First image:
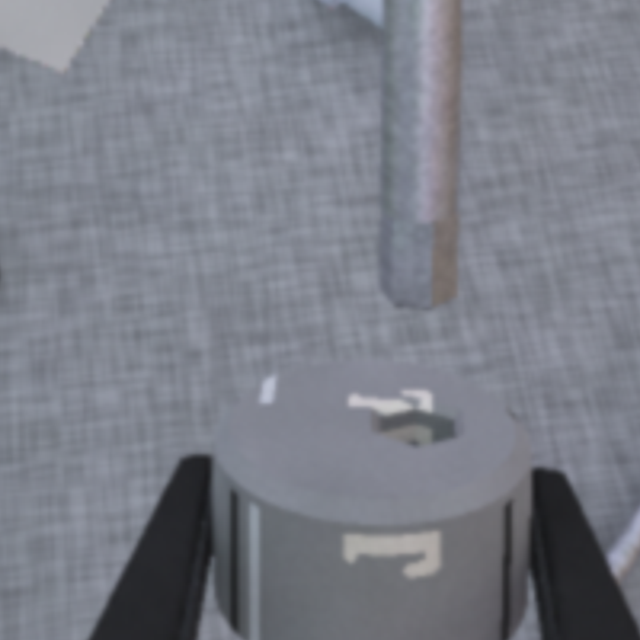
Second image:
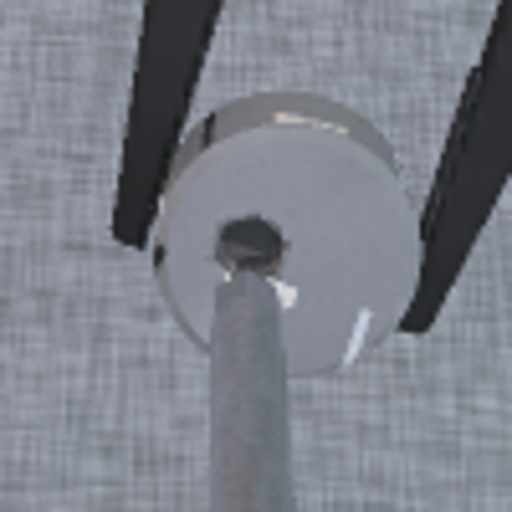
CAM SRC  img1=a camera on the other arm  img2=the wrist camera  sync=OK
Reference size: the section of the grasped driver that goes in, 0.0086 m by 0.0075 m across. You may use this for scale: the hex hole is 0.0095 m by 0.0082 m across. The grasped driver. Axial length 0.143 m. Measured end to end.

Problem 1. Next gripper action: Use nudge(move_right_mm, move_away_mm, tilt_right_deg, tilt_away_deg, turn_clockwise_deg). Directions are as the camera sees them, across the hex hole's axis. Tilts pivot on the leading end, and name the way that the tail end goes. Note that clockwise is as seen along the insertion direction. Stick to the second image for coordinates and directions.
nudge(0.5, -1.8, 0, 0, 18)
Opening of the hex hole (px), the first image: (417, 420)
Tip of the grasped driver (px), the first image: (417, 297)
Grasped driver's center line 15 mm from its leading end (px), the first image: (419, 163)
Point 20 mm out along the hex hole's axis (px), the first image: (420, 243)
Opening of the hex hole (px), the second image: (249, 251)
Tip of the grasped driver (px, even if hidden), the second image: (246, 301)
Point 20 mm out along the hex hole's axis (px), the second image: (251, 307)
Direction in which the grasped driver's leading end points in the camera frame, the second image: [0.03, -0.17, 0.98]
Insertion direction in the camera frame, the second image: [0.03, -0.17, 0.98]
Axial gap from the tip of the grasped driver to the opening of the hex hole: 13.3 mm
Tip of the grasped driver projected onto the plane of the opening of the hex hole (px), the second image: (245, 265)
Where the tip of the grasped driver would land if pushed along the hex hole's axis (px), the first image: (415, 412)
